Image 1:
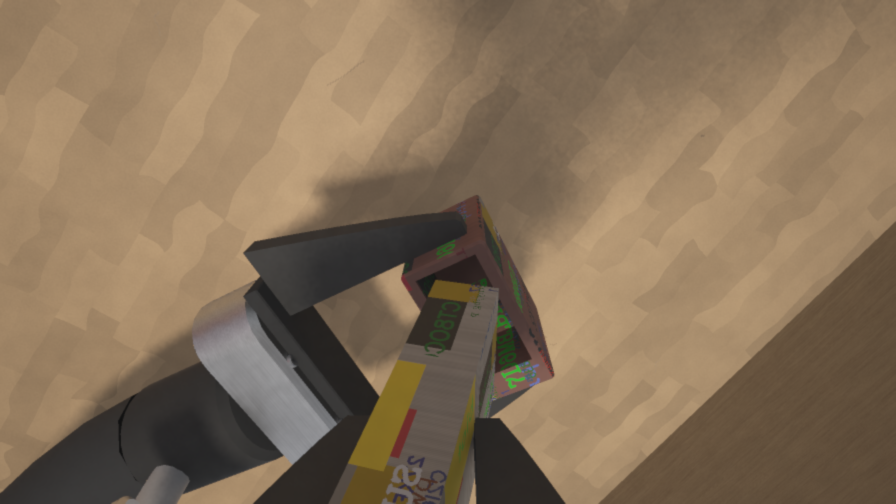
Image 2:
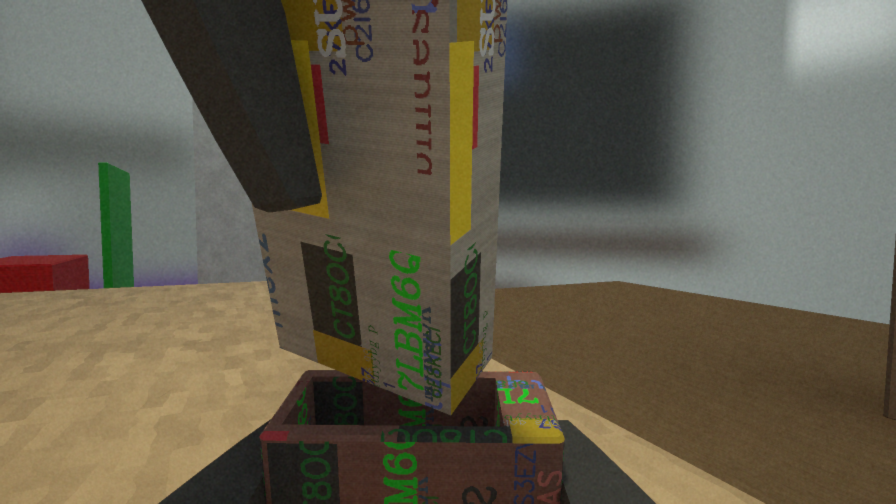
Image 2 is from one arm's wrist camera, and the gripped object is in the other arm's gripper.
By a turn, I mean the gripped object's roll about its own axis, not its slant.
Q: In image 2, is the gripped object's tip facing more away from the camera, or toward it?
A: Away

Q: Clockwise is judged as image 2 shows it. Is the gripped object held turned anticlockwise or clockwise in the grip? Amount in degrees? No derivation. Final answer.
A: Anticlockwise, 1°
